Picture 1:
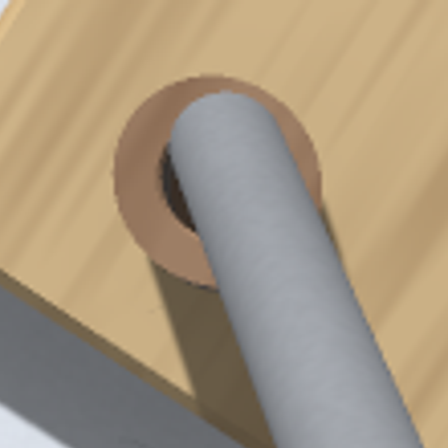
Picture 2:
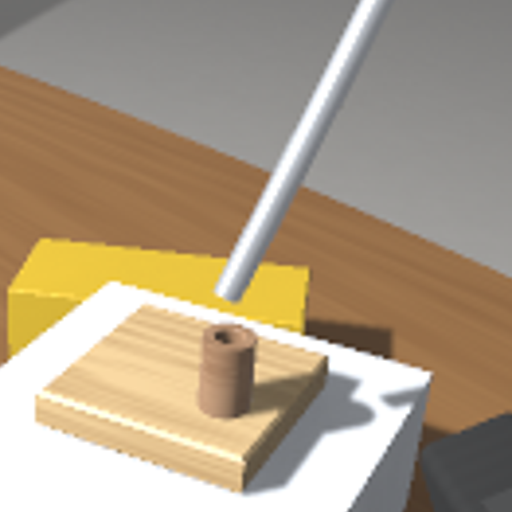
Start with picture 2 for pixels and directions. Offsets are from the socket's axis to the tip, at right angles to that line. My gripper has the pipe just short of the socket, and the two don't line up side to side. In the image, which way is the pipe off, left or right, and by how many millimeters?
Left, 1 mm
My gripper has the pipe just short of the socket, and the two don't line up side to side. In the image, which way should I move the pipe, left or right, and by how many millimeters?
Right, 1 mm
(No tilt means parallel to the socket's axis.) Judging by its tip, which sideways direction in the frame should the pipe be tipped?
Right
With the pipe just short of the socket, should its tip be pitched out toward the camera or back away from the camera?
Back away from the camera
